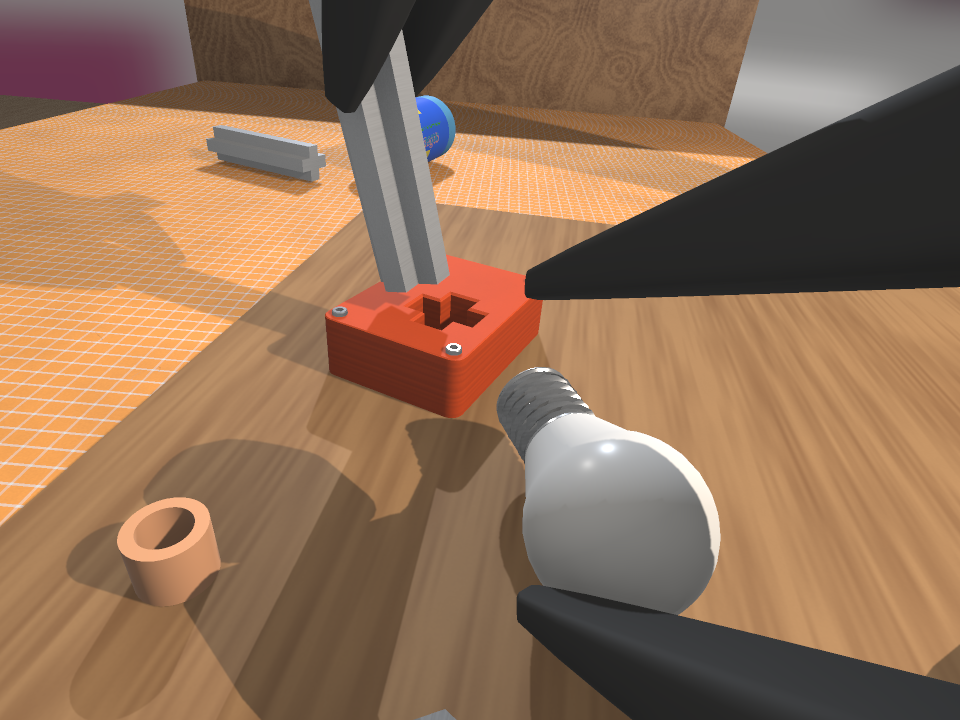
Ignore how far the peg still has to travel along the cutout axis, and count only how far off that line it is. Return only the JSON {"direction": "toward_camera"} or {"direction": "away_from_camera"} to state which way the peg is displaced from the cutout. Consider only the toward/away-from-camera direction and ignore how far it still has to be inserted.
{"direction": "away_from_camera"}
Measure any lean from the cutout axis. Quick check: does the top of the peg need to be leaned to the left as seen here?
No.
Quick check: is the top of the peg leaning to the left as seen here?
Yes.
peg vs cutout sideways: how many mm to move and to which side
13 mm, right
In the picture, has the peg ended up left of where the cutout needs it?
Yes
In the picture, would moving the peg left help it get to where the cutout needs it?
No
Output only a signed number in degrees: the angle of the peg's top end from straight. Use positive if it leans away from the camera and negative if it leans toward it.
4
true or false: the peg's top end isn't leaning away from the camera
false
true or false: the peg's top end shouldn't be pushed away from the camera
true
